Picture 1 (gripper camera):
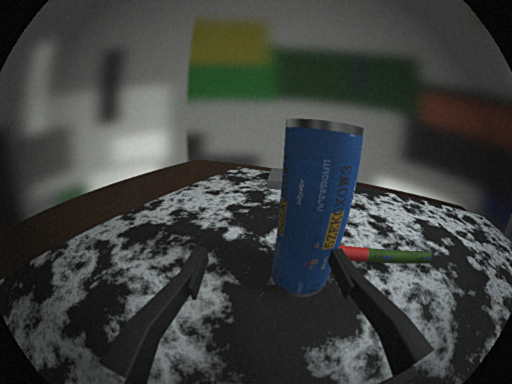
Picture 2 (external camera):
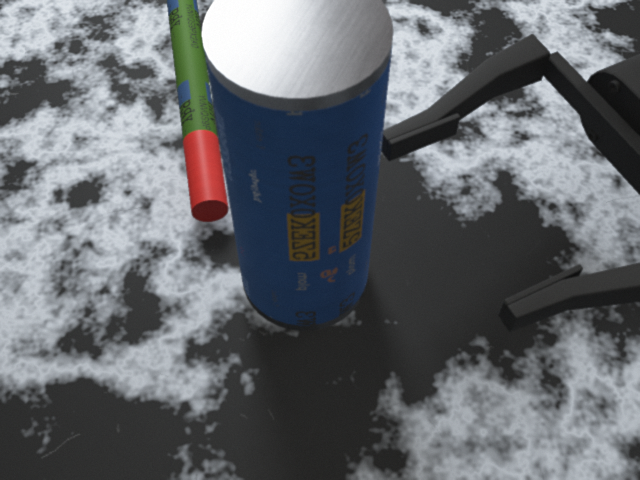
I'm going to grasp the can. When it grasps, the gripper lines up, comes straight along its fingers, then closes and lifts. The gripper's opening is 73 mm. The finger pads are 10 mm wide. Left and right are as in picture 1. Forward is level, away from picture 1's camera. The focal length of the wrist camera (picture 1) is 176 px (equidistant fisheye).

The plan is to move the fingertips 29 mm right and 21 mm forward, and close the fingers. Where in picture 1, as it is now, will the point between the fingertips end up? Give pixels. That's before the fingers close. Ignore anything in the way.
(309, 235)

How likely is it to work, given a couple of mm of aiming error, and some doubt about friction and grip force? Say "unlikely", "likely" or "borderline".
unlikely

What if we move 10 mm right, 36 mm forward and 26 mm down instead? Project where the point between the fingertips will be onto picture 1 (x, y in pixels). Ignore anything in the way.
(277, 251)

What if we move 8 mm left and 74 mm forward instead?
(256, 204)

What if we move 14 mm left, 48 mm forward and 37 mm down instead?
(248, 251)

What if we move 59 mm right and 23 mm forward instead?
(345, 233)

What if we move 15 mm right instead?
(295, 256)

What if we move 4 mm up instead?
(271, 251)

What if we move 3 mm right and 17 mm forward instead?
(272, 240)
